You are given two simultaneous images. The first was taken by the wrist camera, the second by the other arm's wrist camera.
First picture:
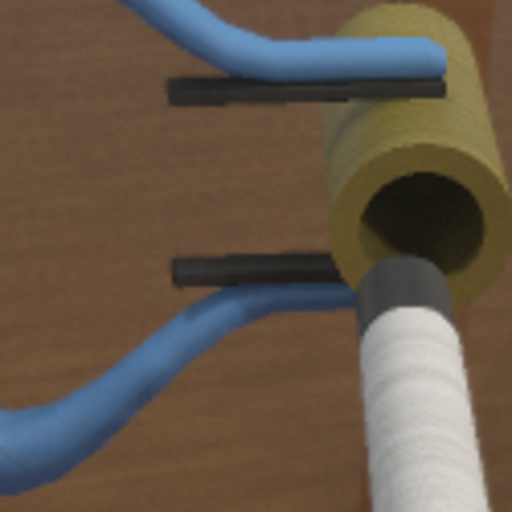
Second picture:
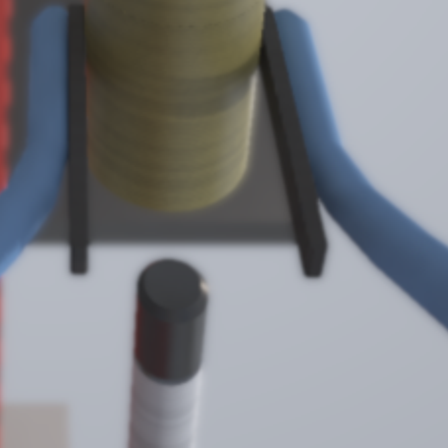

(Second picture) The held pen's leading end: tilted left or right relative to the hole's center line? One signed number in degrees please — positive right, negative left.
0
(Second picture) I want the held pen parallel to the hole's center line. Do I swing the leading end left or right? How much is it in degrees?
0 degrees
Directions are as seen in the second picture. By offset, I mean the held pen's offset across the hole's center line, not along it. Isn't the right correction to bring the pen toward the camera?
No
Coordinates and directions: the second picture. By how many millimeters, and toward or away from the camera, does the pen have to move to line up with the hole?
2.7 mm away from the camera.
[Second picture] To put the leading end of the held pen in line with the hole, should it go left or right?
left
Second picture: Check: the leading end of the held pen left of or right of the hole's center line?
right
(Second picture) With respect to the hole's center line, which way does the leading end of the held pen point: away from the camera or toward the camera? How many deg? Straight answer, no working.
0 degrees
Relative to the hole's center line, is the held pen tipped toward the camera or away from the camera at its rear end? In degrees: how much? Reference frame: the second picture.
0 degrees
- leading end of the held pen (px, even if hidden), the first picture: [402, 294]
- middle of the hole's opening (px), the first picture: [421, 231]
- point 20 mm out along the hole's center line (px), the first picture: [434, 314]
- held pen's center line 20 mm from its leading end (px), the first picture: [415, 391]
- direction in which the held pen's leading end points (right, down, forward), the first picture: [0.01, -0.48, 0.88]
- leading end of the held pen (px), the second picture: [172, 283]
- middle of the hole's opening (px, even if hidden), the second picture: [164, 143]
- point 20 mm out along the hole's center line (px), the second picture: [156, 265]
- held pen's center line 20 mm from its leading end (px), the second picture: [164, 391]
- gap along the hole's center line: 19.4 mm
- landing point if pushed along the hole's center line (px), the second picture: [181, 164]
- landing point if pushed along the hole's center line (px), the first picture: [392, 215]
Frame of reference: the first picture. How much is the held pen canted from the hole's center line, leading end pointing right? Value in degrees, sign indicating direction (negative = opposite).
0
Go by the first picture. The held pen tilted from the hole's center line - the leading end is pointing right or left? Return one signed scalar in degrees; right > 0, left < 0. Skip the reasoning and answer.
0
